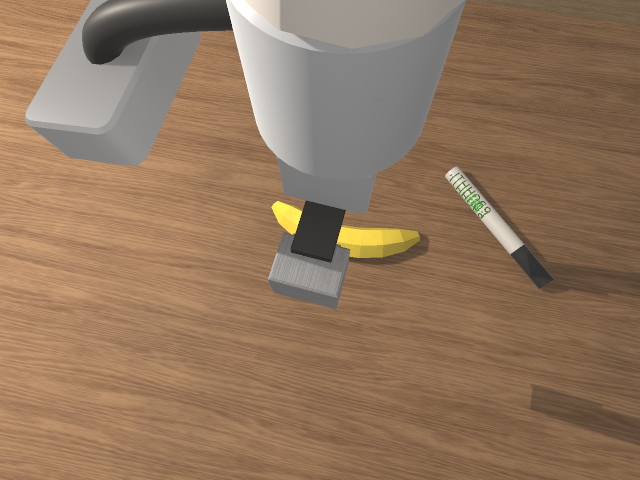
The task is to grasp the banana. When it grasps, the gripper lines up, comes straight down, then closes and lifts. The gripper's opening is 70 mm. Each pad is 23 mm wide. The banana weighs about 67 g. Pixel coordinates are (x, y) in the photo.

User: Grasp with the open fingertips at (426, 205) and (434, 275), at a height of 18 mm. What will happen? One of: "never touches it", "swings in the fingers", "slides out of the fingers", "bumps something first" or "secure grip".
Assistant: never touches it
